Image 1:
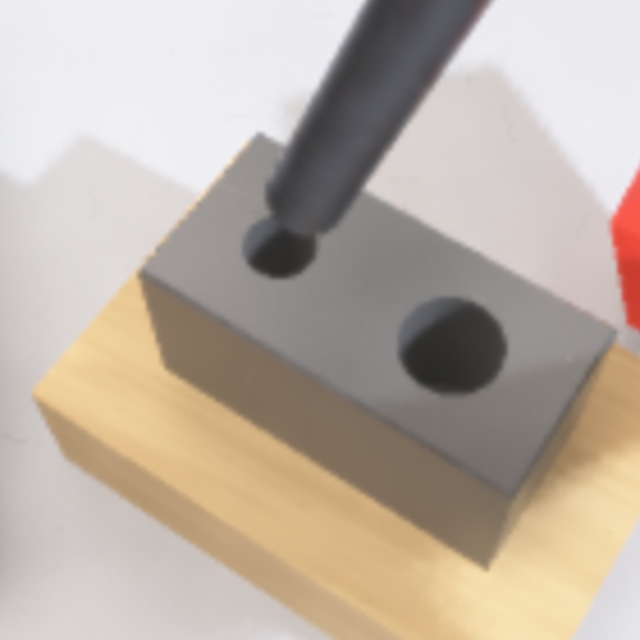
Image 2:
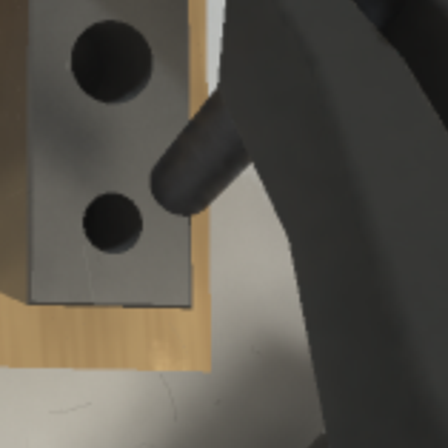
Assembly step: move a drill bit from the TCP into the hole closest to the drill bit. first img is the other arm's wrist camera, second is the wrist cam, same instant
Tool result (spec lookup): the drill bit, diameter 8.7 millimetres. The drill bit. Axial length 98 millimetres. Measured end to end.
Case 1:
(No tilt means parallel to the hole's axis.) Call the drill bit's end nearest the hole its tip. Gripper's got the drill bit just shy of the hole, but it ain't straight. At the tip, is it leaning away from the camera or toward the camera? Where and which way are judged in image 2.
Away
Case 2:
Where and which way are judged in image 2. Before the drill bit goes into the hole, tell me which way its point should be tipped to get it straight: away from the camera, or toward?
Toward
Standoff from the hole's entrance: 19.4 mm
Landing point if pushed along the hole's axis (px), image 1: (307, 291)
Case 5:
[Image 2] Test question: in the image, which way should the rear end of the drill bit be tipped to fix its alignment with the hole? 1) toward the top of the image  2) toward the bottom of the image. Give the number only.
2
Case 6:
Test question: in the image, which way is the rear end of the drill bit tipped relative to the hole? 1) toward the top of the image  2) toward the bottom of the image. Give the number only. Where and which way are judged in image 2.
1
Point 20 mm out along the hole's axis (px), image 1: (272, 149)
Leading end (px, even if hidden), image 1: (303, 201)
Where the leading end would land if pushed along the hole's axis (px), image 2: (134, 181)
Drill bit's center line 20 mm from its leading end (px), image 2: (217, 144)
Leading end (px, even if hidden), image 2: (180, 186)
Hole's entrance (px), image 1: (280, 246)
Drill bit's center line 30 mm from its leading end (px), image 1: (402, 39)
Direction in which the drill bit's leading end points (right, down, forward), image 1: [-0.31, 0.40, 0.86]
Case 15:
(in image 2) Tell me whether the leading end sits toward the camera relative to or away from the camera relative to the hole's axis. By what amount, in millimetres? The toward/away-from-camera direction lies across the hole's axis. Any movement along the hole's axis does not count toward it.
Away, 2.5 mm
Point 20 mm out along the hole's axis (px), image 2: (158, 232)
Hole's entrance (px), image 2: (112, 223)
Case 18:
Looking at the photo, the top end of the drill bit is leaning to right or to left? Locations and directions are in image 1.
right
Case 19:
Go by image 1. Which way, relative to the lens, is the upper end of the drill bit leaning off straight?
Toward the lens
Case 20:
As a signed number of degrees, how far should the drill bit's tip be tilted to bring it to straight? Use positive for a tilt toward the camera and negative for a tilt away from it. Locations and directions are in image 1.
+6°
